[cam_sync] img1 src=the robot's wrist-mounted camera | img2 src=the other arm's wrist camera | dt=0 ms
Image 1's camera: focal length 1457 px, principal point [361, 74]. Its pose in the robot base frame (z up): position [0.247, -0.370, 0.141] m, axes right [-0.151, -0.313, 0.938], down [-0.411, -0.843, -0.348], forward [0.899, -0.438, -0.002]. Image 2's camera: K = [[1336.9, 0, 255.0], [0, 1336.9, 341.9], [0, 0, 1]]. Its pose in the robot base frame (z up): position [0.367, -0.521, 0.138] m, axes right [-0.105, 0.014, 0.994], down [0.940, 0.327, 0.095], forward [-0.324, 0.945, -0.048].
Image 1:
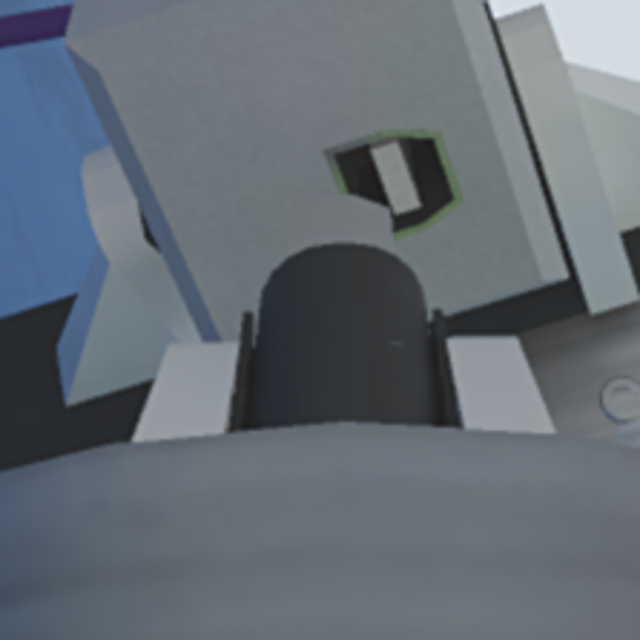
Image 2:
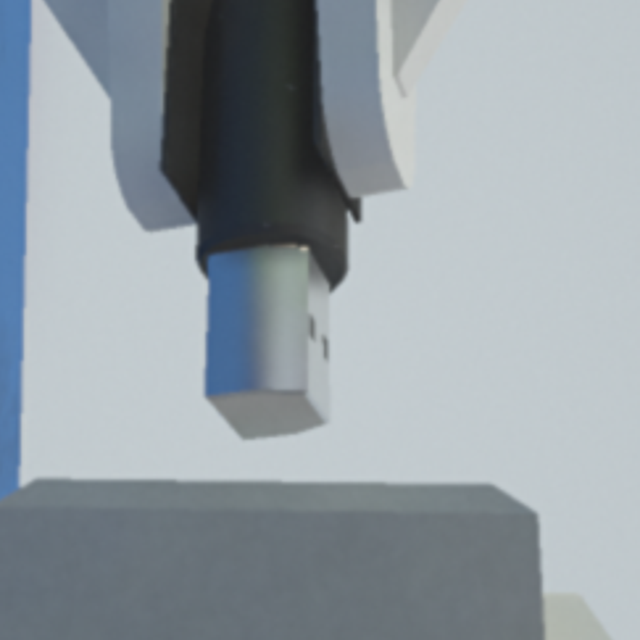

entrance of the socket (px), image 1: [397, 183]
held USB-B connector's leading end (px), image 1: [341, 242]
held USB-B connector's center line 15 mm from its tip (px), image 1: [343, 340]
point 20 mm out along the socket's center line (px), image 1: [423, 332]
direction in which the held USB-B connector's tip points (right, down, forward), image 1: [-0.02, -0.32, 0.95]
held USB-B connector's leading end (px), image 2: [270, 415]
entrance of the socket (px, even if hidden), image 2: [337, 525]
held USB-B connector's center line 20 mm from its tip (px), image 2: [273, 183]
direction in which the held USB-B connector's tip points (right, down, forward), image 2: [-0.02, 0.89, -0.46]
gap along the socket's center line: 8.2 mm
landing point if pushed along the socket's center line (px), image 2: [269, 529]
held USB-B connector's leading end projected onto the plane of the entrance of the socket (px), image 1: [335, 186]

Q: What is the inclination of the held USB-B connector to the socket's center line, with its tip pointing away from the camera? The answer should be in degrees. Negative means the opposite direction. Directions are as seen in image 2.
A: -8

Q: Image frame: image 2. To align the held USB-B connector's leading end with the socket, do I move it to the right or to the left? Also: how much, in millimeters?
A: right, 4.7 mm

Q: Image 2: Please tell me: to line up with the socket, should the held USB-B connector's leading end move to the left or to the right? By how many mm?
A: right, 4.7 mm

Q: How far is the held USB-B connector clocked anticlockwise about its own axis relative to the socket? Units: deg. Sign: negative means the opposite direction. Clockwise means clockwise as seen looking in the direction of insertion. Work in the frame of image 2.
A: -18

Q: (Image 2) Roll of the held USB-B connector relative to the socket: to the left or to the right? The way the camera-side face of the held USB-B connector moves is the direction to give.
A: left

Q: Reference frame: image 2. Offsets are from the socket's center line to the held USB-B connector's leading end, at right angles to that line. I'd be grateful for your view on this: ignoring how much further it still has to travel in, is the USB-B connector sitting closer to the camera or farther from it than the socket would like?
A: farther

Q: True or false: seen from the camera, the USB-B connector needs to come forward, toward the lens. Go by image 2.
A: True

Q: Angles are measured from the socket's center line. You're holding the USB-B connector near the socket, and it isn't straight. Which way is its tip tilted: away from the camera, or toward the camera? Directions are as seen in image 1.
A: away

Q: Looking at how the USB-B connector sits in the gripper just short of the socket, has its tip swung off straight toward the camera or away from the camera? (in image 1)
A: Its tip has swung 8° away from the camera.
